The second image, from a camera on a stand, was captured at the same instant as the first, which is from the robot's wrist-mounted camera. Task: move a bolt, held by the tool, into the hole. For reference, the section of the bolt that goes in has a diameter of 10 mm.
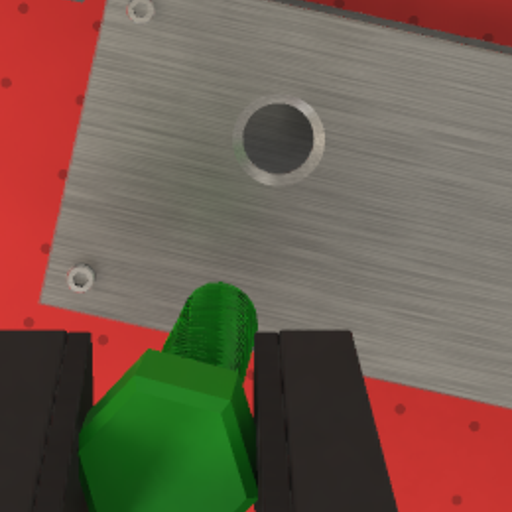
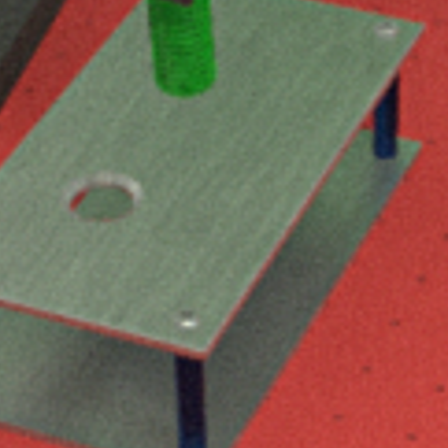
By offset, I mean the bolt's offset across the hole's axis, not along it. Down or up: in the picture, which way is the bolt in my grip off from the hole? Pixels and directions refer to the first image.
down

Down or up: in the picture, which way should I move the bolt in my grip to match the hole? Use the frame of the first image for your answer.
up

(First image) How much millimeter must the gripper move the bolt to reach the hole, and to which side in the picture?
8.9 mm to the right

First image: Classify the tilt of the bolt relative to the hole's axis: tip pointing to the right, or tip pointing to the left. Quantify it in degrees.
right, 6 degrees

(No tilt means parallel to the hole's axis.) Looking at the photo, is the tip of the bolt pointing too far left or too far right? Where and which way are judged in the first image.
It's pointing too far right.

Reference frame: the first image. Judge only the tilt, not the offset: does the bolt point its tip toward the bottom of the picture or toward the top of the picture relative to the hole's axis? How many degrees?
0 degrees

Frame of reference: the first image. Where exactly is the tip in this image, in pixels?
(219, 319)

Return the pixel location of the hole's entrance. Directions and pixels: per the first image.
(278, 139)

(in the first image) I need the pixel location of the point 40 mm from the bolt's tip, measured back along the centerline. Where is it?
(174, 442)

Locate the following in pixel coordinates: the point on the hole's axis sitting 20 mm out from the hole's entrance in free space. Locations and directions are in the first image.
(285, 164)

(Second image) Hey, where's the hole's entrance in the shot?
(101, 197)

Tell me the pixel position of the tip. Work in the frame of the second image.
(185, 79)

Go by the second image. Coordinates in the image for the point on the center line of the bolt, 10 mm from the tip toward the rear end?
(181, 30)

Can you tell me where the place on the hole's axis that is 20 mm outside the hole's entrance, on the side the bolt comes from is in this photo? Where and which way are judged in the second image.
(94, 99)

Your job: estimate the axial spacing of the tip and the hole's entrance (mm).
31.9 mm

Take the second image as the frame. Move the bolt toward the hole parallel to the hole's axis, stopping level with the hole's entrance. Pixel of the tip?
(192, 239)

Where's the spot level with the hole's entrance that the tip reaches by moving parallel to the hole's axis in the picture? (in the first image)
(219, 255)

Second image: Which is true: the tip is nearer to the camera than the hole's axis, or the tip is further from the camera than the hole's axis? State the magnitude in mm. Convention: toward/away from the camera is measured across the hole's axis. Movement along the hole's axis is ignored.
nearer, 13.0 mm

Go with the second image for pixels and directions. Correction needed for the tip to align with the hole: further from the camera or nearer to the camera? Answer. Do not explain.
further

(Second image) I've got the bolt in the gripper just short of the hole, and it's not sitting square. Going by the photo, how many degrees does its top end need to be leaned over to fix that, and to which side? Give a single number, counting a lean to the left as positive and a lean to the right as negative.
-2°
